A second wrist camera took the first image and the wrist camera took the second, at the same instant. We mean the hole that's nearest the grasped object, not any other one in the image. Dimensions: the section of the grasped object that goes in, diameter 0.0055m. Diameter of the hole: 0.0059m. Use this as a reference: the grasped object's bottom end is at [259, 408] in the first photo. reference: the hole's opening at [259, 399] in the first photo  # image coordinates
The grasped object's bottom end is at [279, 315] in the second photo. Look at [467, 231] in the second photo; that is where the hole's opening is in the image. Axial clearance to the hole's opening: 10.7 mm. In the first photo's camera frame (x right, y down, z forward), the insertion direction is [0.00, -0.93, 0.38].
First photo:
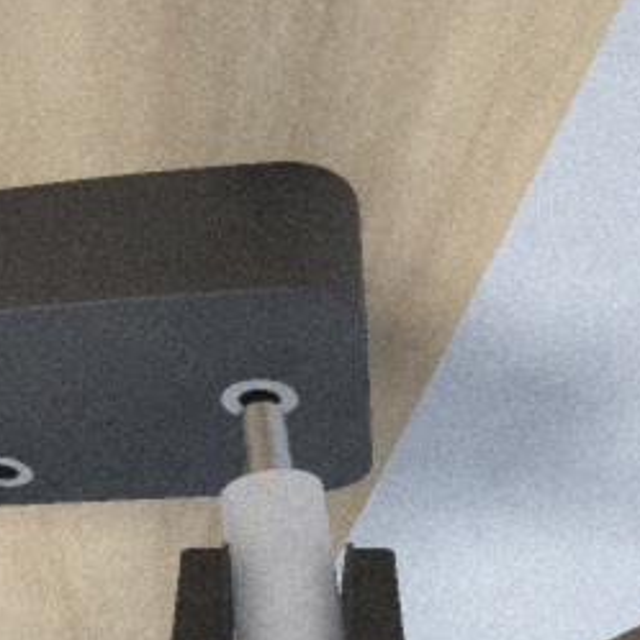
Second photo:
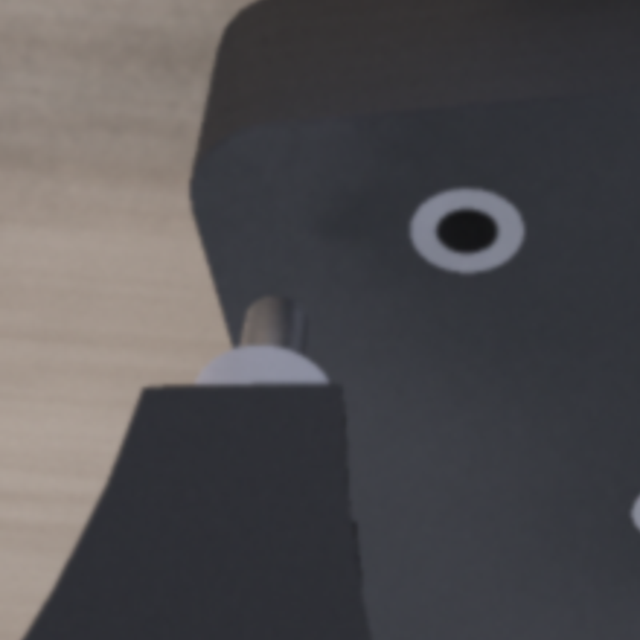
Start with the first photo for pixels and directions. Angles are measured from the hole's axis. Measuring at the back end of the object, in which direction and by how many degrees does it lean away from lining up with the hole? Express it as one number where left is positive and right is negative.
-8°

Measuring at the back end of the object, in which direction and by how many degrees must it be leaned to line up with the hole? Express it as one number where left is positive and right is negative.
+8°

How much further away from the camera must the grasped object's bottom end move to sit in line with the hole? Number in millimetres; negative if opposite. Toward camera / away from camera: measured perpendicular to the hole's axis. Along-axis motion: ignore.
16.3
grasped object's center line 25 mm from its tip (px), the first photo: [287, 610]
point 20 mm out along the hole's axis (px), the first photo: [257, 535]
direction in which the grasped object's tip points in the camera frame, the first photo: [-0.13, -0.92, 0.38]
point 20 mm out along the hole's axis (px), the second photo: [464, 399]
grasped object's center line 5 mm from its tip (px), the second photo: [272, 352]
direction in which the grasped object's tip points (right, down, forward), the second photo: [0.00, -0.48, 0.88]
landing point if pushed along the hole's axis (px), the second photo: [290, 229]
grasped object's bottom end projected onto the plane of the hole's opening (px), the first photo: [260, 332]
